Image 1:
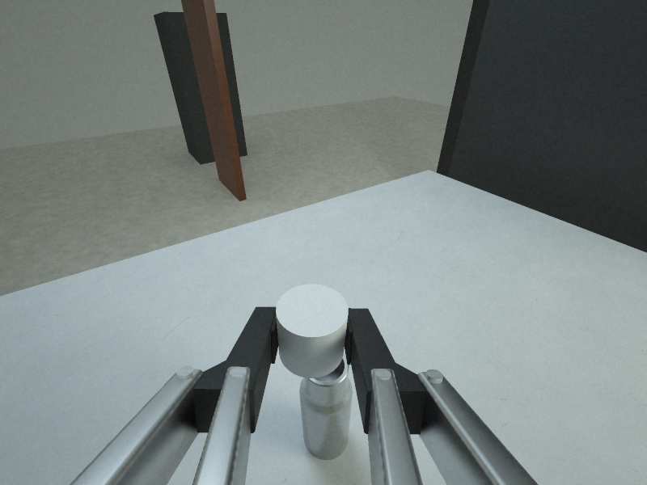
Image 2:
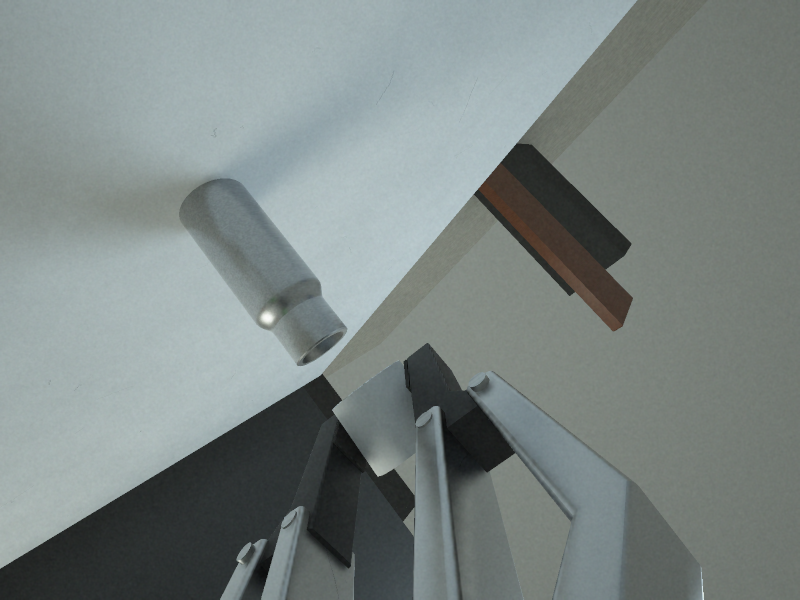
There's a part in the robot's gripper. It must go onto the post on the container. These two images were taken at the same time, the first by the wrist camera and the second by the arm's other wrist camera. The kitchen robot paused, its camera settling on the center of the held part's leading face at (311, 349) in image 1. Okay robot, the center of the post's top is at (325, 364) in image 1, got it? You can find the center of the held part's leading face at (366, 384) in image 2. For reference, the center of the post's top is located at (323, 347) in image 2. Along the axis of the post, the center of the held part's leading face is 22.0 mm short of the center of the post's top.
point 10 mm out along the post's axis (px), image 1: (325, 352)

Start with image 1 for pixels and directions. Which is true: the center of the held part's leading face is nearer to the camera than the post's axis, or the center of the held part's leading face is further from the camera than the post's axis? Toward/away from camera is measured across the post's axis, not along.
nearer

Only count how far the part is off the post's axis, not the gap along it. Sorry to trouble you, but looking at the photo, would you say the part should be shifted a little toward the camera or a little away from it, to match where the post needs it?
away
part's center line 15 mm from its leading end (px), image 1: (311, 326)
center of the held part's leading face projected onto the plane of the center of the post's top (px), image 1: (312, 377)
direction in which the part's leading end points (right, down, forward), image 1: [-0.03, 0.82, 0.58]
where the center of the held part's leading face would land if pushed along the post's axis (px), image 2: (329, 336)

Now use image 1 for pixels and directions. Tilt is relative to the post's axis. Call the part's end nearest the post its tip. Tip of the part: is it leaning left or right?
Left.
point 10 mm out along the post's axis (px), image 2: (339, 367)
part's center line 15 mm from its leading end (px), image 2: (391, 420)
